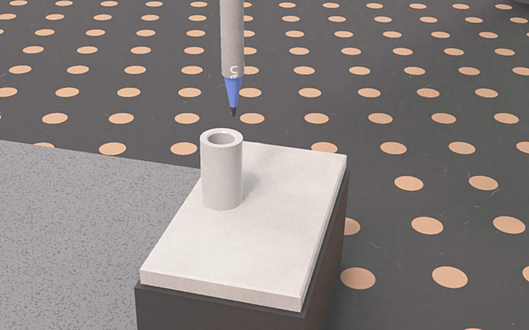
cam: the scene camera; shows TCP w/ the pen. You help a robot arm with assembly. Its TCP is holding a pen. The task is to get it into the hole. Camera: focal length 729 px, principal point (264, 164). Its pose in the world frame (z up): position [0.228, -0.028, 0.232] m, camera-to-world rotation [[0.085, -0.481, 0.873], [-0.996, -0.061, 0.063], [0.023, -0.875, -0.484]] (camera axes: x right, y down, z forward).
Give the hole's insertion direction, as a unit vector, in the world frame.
[0.00, 0.00, -1.00]

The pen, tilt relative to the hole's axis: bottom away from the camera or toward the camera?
away

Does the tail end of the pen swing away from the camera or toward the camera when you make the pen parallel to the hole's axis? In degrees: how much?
3 degrees away

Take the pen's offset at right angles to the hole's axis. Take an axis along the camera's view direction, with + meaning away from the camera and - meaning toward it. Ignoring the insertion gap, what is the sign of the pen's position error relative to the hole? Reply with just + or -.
+

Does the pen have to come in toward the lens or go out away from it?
in

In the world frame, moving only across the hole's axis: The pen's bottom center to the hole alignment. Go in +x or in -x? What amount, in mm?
5 mm -x

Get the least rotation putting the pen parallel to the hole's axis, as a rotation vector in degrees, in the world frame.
[1, 3, 0]

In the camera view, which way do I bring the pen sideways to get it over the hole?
To the left

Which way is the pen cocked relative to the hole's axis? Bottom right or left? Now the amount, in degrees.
1 degree right

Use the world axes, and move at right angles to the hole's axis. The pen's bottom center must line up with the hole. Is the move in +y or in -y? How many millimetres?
4 mm +y

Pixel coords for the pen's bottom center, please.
(233, 116)

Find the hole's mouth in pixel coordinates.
(221, 137)

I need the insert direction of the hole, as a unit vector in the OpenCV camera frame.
[-0.02, 0.87, 0.48]

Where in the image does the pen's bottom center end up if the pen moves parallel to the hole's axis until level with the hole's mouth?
(233, 132)
